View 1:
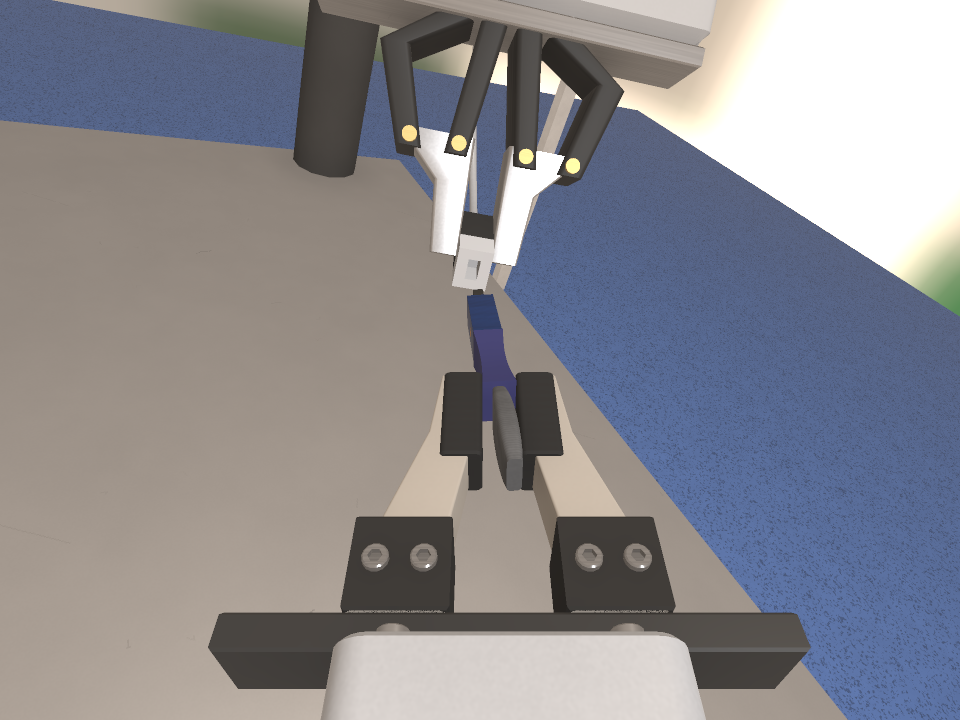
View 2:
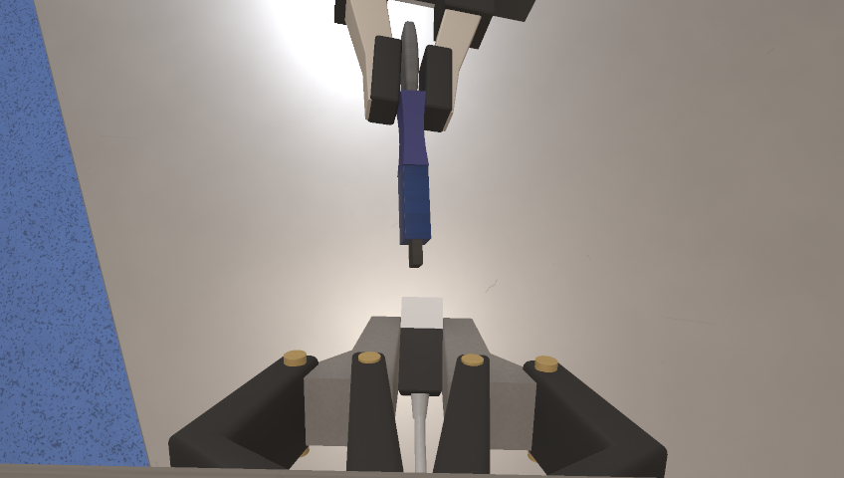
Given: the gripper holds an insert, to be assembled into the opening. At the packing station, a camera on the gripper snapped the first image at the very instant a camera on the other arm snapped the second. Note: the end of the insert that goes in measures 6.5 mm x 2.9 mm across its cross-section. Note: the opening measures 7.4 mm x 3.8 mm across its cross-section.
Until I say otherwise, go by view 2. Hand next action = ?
Swing the insert's back end 4° to the right and 10° further from the camera, pivoting on its leading end. Roll it 11° clockwise, as seen from its back end. Shift the insert 0.21 cm to the right and 0.20 cm nearer to the camera. Then push it straight in.
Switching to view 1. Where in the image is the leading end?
(477, 298)
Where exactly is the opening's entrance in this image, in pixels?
(472, 270)
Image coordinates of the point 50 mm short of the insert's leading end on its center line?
(497, 395)
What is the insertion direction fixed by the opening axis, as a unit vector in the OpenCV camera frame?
[0.00, -0.67, 0.74]
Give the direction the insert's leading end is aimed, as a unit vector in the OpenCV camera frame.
[-0.10, -0.54, 0.84]
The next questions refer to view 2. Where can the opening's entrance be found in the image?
(422, 304)
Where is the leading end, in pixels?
(416, 266)
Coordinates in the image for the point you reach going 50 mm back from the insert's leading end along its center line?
(410, 106)
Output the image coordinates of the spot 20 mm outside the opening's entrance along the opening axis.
(423, 237)
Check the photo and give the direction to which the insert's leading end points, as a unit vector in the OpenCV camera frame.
[0.04, 0.98, -0.18]
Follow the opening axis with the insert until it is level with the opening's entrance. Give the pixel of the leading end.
(414, 305)
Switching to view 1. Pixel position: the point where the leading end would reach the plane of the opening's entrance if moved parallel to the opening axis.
(477, 276)
